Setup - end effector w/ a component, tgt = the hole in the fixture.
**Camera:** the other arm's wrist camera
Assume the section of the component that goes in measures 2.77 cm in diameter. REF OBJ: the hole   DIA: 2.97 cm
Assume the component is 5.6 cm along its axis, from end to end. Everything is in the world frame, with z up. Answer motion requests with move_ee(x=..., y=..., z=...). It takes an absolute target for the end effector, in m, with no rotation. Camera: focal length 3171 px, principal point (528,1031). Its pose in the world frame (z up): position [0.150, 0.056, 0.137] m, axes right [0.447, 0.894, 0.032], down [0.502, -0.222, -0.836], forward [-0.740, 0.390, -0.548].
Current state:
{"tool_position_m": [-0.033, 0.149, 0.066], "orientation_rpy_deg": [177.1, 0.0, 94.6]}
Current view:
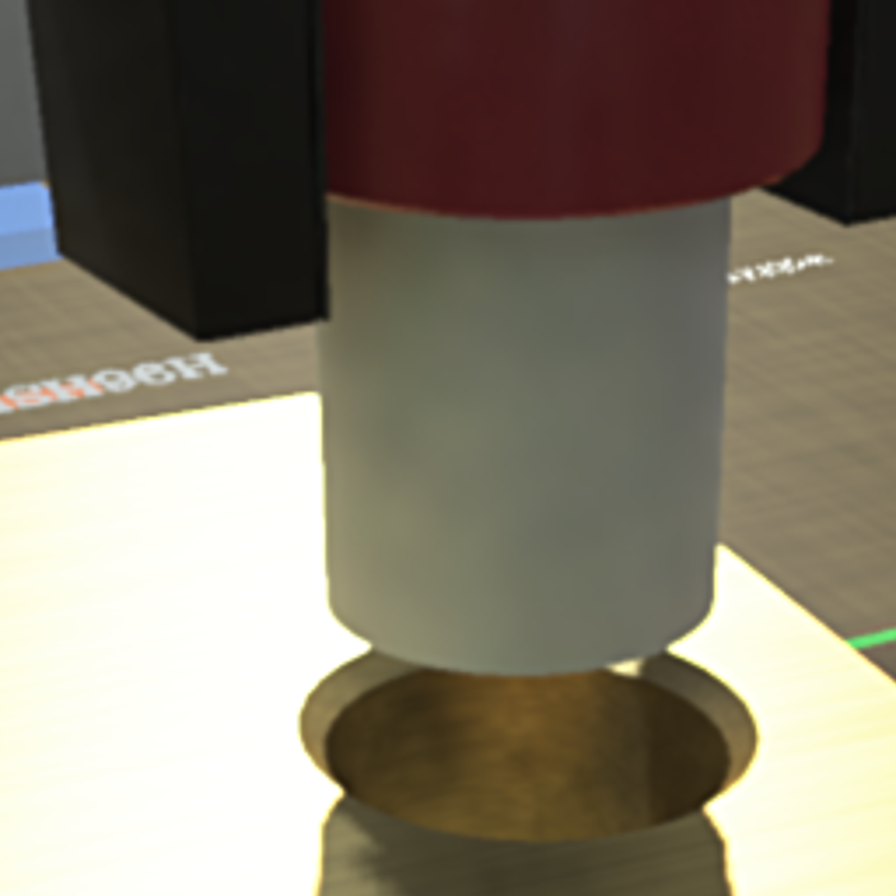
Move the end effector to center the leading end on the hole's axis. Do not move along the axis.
move_ee(x=-0.033, y=0.150, z=0.066)
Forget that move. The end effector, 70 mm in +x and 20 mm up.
move_ee(x=0.037, y=0.149, z=0.086)
